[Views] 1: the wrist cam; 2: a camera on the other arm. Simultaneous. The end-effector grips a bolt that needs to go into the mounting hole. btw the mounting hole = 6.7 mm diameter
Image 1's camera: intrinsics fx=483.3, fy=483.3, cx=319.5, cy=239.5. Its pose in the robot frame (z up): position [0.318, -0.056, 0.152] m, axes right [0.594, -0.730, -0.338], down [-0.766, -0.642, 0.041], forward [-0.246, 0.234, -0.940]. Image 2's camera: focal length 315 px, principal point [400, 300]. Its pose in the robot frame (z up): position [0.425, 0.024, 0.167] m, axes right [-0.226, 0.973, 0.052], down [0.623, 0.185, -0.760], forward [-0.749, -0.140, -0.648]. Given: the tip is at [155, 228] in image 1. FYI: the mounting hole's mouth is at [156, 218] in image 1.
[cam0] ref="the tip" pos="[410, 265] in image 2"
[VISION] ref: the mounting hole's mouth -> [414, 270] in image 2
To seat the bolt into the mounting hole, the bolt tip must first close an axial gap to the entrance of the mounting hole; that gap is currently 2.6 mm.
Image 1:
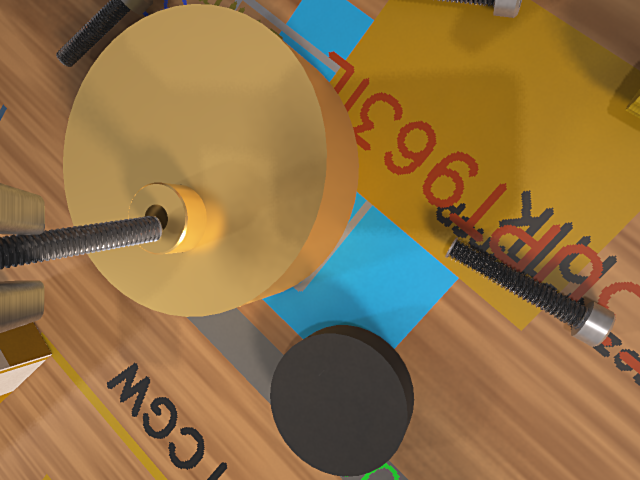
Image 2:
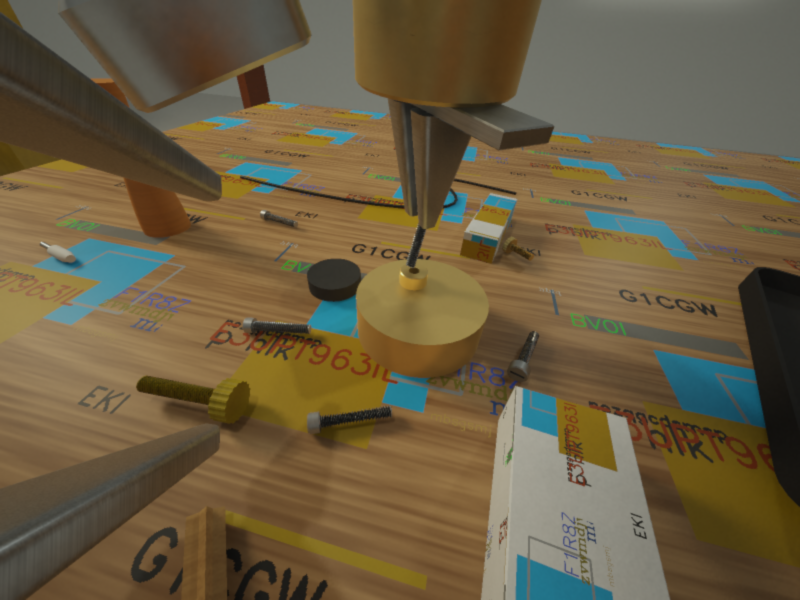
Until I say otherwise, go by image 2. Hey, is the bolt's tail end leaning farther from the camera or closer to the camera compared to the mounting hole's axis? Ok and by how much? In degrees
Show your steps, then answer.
If it were straight, the bolt would be seen about 56° from end-on
It's seen about 72° from end-on
Its tail end leans 72 - 56 = 16° farther from the camera, so its tip points closer to the camera
=> 16 degrees farther

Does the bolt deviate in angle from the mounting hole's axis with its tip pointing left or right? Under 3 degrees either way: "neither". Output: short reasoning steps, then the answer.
Tip at [410, 265]
20 mm back along its center line: [420, 233]
If it were straight, that would be at [412, 235]
The difference has a component of 7.1 px right
At about 1.77 px/mm, that's 7.1 / 1.77 = 4.0 mm
Its tail end leans asin(4.0 / 20) = 12° that way, so its tip points left
=> left

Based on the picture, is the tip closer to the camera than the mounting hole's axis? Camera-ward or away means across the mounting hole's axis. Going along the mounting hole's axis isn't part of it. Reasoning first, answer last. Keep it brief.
Image 2: tip at [410, 265], mounting hole at [414, 270]
Image 1: tip at [155, 228], mounting hole at [156, 218]
Let g be the gap along the axis, d the offset away from image 2's camera, and s the offset to the right in image 2
s ≈ -2.6 mm
In image 2 it looks 2.6 mm out along the axis: 0.82 g + 0.57 d = 2.6
In image 1 it looks 2.2 mm across the axis (down is positive): 0.86 d - 0.51 s = 2.2
Solving: g = 2.5 mm, d = 1.0 mm
=> no

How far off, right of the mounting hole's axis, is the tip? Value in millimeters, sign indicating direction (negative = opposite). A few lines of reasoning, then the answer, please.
Tip at [410, 265], mounting hole at [414, 270]
Gap along the axis ≈ 2.6 mm
Pushed straight in, it lands at [409, 269]
Its miss has a component of 4.4 px left
Scale that way ≈ 1.66 px/mm
Offset = 4.4 / 1.66 = 2.7 mm
=> -2.7

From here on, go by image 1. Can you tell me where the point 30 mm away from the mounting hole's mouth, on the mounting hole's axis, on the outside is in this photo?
[44, 218]

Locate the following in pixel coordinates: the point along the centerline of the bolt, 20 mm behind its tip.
[66, 242]

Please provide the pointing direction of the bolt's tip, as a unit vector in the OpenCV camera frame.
[0.61, -0.16, 0.78]

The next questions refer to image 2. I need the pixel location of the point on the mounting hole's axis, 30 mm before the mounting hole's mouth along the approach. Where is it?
[418, 224]

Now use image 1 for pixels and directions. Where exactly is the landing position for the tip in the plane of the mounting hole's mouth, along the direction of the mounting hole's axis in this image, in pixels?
[162, 227]

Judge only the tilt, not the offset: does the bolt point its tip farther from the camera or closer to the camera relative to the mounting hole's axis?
closer
